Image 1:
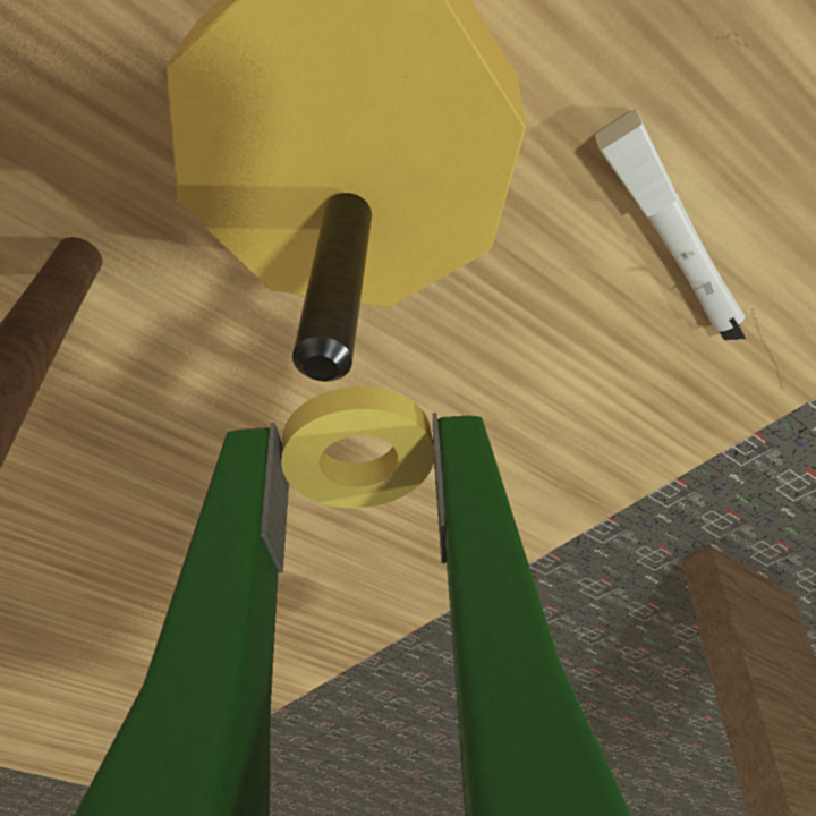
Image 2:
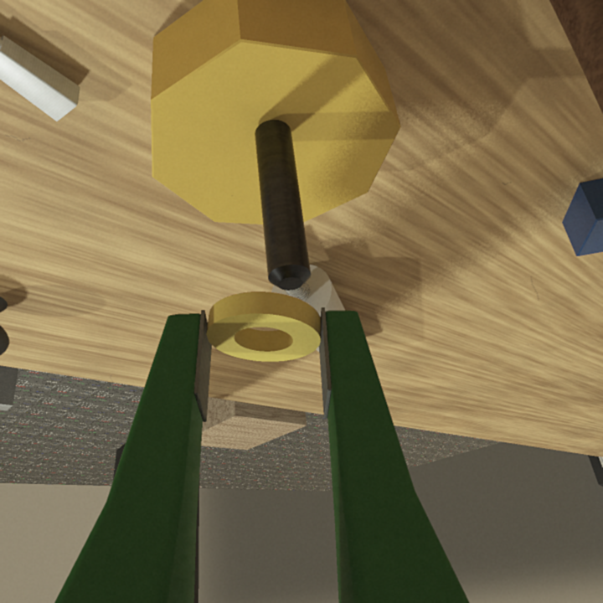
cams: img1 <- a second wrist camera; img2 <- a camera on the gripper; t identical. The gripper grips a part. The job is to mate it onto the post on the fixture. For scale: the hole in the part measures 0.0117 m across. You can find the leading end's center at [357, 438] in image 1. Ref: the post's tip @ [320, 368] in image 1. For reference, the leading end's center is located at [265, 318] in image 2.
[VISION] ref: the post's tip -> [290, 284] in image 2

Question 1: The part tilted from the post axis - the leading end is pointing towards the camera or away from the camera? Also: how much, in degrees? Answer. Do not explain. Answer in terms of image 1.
1° away
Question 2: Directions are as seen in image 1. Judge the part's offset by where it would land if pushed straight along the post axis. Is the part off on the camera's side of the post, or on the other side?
the other side
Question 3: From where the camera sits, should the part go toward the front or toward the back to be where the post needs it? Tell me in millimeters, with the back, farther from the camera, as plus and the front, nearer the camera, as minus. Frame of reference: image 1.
-3.4 mm
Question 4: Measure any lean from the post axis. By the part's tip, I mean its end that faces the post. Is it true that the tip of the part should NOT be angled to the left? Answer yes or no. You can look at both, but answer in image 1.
yes
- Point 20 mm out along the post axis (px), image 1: [303, 467]
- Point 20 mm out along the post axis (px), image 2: [300, 368]
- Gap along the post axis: 10.4 mm
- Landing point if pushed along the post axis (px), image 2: [261, 274]
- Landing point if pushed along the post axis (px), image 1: [362, 390]
